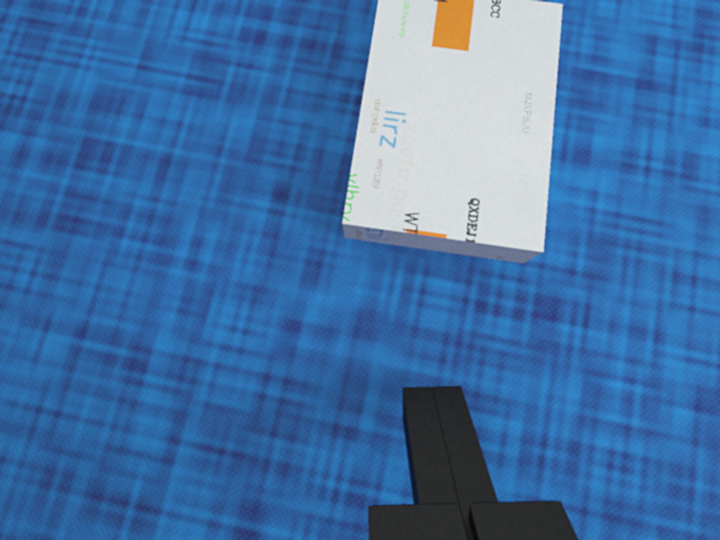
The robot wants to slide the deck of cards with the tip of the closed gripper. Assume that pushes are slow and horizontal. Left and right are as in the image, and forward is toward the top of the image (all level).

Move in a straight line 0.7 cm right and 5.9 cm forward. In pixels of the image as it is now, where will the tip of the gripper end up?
(447, 208)

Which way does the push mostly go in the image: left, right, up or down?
up

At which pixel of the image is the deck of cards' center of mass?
(452, 122)

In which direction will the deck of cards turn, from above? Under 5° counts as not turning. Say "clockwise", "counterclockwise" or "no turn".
no turn
